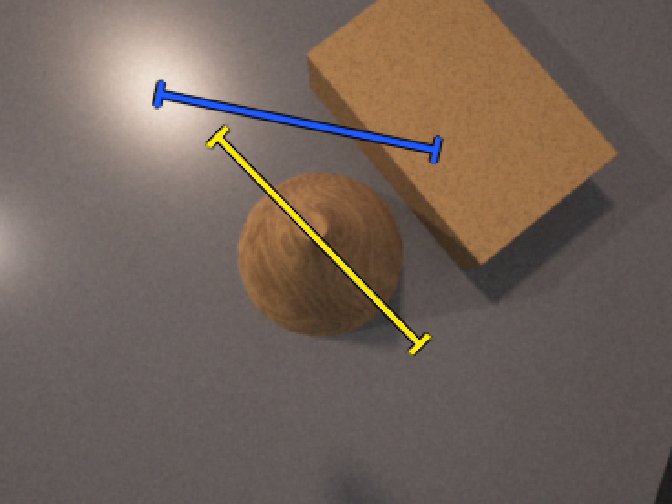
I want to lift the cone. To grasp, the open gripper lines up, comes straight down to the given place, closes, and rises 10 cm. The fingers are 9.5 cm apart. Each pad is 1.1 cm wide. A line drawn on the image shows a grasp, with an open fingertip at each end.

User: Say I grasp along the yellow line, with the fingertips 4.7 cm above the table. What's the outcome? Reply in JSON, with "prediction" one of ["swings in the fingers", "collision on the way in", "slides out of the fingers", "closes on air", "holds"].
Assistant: {"prediction": "holds"}
